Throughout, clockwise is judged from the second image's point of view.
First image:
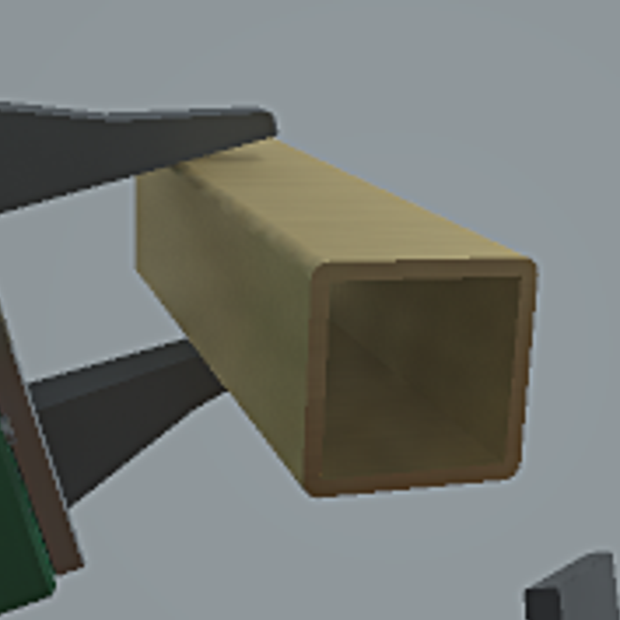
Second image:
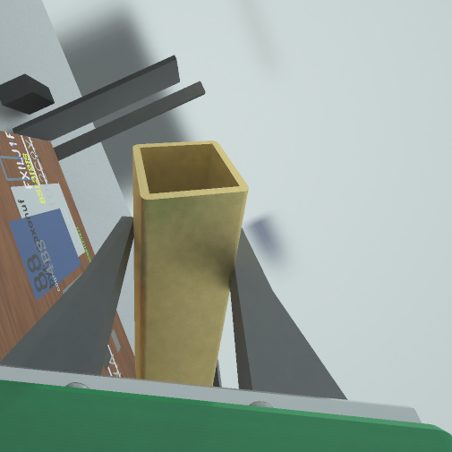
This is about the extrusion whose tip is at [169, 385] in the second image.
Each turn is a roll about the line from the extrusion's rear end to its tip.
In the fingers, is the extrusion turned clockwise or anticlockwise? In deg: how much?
Anticlockwise, 15 degrees
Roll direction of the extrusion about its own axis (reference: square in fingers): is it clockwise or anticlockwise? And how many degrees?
Anticlockwise, 15 degrees
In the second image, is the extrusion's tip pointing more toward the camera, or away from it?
Away
